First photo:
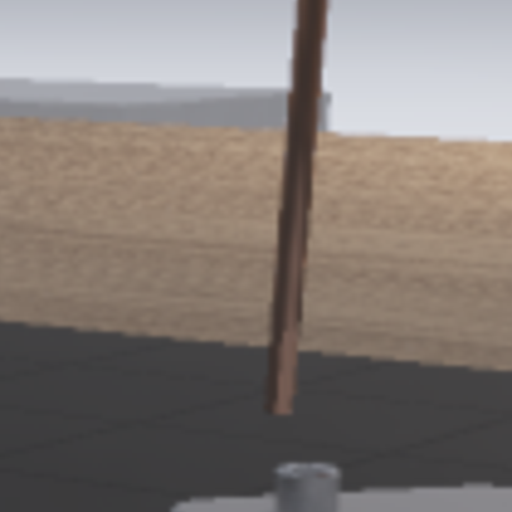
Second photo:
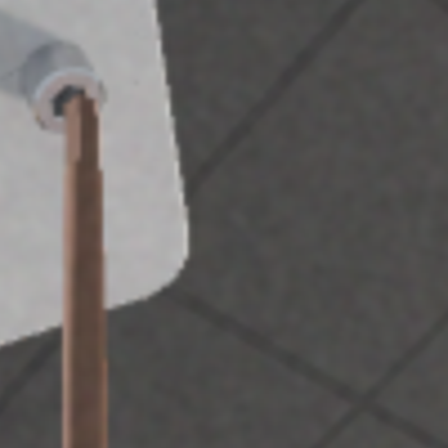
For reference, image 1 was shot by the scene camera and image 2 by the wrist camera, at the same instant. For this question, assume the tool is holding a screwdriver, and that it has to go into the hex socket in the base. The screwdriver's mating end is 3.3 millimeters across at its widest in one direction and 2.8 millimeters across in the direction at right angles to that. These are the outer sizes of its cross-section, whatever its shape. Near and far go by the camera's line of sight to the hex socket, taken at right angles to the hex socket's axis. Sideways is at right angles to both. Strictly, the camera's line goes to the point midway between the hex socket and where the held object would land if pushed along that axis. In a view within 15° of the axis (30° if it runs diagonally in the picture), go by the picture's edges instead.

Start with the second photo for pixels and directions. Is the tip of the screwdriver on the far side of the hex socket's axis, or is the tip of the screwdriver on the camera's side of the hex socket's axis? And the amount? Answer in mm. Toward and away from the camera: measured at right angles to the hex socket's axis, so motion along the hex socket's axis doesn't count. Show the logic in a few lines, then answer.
The second photo: leading end at (82, 109), hex socket at (70, 103)
The first photo: leading end at (278, 409), hex socket at (308, 468)
Let g be the gap along the axis, d the offset away from the second photo's camera, and s the offset to the right in the second photo
s ≈ 0.7 mm
In the second photo it looks 1.0 mm out along the axis: 0.58 g + 0.81 d = 1.0
In the first photo it looks 6.3 mm out along the axis: 0.98 g + 0.11 d + 0.15 s = 6.3
Solving: g = 6.7 mm, d = -3.6 mm
Answer: camera's side, 3.6 mm
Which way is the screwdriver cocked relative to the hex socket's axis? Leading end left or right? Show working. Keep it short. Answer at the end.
Leading end at (82, 109)
30 mm back along its center line: (84, 328)
If it were straight, that would be at (196, 316)
The difference has a component of 103.3 px left
At about 13.15 px/mm, that's 103.3 / 13.15 = 7.9 mm
Its back end leans asin(7.9 / 30) = 15° that way, so its leading end points right
Answer: right
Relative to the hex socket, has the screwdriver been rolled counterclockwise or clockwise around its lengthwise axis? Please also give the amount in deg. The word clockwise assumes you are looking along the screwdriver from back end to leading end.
Can't tell exactly from this view: somewhere between 17° clockwise and 18° counterclockwise. I'd look again from closer, or from another side.
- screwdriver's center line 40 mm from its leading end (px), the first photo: (308, 54)
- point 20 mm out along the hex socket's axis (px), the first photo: (312, 285)
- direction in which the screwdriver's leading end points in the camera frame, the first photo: [-0.03, 0.88, 0.46]
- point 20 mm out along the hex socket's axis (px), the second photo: (138, 229)
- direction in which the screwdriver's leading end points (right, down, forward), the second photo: [-0.01, -0.74, 0.67]
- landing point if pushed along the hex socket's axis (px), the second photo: (61, 69)
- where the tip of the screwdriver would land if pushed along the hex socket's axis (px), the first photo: (277, 470)
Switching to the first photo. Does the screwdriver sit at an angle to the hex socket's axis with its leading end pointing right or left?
left
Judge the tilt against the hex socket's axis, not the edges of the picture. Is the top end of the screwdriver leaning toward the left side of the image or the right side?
Right side
